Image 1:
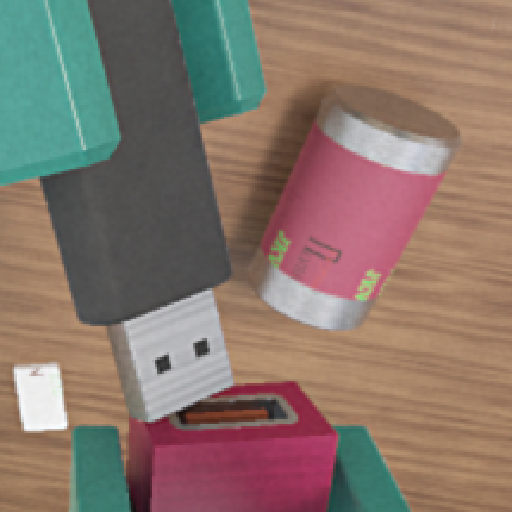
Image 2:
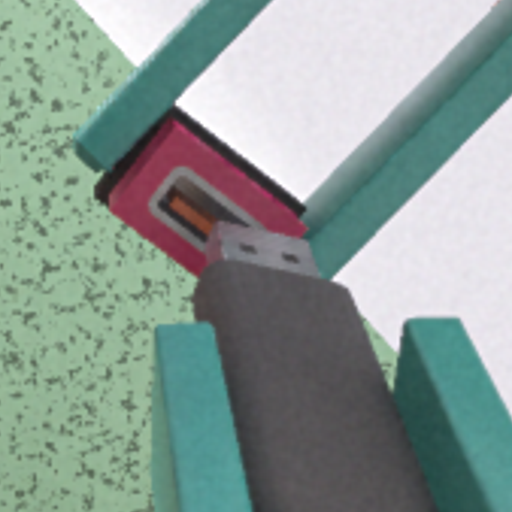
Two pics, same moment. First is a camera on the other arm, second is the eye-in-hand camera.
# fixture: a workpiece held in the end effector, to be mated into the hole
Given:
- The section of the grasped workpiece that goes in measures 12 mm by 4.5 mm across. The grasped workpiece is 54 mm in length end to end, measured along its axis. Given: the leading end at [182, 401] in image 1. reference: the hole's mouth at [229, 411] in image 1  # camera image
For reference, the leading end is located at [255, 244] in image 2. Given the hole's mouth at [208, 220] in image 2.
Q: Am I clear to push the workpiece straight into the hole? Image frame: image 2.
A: Not yet. Swing the workpiece's rear end 3 degrees left and 19 degrees up in the image, pivoting on its leading end. Roll it 22 degrees clockwise, as seen from its rear end. Shift the workpiece 5.6 mm left and 2.6 mm up in the image. Then slide it straight in.

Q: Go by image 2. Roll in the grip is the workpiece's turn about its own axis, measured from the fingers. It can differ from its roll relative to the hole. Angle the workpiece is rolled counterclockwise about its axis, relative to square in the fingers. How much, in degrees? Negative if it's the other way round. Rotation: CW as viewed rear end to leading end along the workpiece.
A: -16
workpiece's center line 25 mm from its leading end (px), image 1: [128, 184]
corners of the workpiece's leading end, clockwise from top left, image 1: [128, 418], [212, 381], [236, 385], [150, 424]
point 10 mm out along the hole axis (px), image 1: [237, 332]
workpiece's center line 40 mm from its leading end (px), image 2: [319, 462]
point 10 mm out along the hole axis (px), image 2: [215, 235]
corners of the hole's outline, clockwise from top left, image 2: [181, 172], [261, 234], [235, 267], [155, 205]
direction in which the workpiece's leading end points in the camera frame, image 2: [-0.03, -0.51, 0.86]
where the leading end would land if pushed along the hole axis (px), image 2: [253, 241]
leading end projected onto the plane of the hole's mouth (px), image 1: [181, 420]

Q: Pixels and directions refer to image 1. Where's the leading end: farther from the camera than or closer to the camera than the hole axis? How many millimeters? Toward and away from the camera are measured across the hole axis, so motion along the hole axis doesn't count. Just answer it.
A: closer, 3.2 mm

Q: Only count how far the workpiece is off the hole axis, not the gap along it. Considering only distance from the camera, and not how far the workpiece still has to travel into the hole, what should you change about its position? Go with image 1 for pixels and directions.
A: Move it farther from the camera
